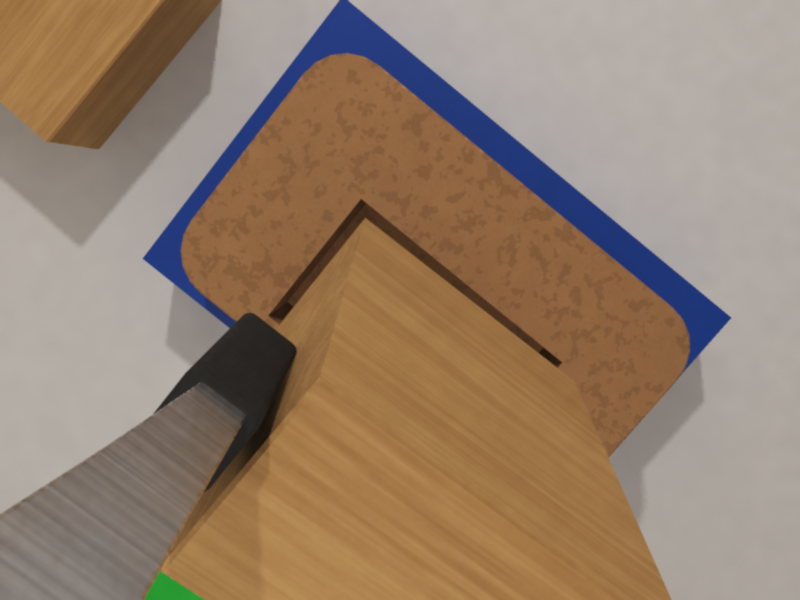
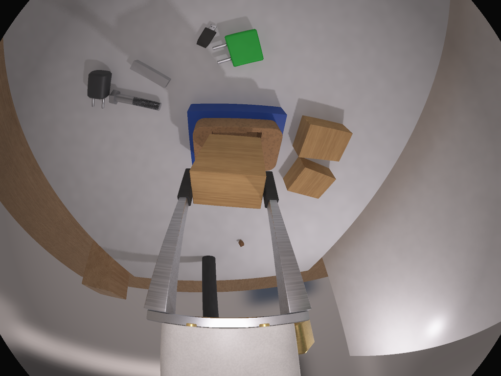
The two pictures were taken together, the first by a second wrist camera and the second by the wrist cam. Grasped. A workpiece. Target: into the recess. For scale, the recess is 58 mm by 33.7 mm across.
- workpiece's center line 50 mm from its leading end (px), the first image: (425, 478)
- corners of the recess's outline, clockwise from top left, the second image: (211, 131), (262, 132), (258, 155), (212, 155)
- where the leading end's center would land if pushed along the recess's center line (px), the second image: (233, 143)
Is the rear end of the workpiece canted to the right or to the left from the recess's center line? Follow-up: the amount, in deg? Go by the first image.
right, 1.0°
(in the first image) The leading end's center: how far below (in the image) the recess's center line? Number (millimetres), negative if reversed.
2.1
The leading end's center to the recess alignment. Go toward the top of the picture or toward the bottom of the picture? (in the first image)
up
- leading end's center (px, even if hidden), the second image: (234, 148)
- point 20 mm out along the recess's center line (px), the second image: (237, 153)
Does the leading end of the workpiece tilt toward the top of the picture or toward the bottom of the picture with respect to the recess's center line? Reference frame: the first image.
up
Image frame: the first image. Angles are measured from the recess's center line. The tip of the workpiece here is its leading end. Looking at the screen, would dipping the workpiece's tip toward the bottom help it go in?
Yes
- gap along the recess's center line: 10.4 mm
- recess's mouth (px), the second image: (236, 144)
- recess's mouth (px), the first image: (414, 339)
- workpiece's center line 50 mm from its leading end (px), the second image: (230, 170)
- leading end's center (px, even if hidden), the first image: (423, 356)
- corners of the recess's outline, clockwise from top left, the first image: (361, 198), (562, 362), (466, 474), (268, 315)
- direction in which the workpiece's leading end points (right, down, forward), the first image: [0.02, -0.31, 0.95]
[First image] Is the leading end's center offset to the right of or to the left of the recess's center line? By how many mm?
right, 2.2 mm
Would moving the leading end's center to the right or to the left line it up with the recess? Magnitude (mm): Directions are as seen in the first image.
left, 2.2 mm
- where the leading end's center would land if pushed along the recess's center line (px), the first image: (424, 348)
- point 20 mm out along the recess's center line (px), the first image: (412, 355)
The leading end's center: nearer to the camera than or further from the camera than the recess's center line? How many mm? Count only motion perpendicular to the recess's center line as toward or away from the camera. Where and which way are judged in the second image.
nearer, 0.7 mm
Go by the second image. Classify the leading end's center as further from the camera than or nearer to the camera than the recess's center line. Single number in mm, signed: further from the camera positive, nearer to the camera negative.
-0.7
